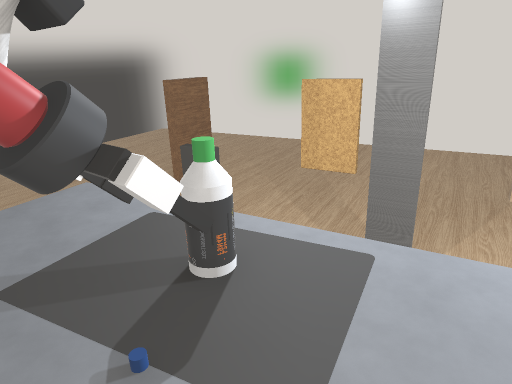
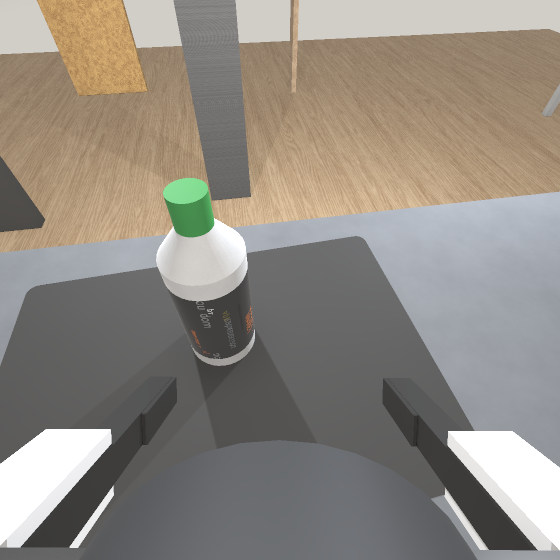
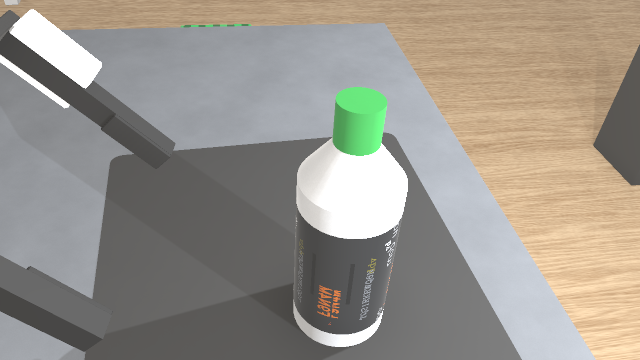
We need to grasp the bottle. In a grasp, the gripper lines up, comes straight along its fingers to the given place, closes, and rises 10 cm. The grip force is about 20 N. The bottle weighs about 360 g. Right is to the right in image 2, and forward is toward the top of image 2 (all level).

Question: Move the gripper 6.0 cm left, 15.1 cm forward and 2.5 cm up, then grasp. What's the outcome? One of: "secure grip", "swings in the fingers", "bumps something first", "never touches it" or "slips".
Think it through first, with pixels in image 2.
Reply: Open fingertips: (131, 181) and (271, 181)
Their height above the table: 16.2 cm
Way in: clear.
The fingers overlap it by 3.4 cm from their tips.
They meet a corner or a slope.
That's too steep for friction to hold.
Answer: slips

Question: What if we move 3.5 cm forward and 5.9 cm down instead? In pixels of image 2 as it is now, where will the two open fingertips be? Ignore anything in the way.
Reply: (206, 372) and (352, 373)

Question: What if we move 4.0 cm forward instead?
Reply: (190, 323) and (368, 324)

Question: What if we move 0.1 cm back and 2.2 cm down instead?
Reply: (186, 406) and (373, 407)

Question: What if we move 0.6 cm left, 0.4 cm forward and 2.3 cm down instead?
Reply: (178, 396) and (361, 397)

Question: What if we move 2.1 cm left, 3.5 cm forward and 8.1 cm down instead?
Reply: (184, 384) and (320, 385)

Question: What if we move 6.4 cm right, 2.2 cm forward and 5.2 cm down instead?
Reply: (296, 387) and (451, 387)

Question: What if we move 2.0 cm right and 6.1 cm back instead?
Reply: (195, 541) and (463, 542)

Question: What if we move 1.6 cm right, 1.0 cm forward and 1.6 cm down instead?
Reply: (215, 383) and (399, 384)
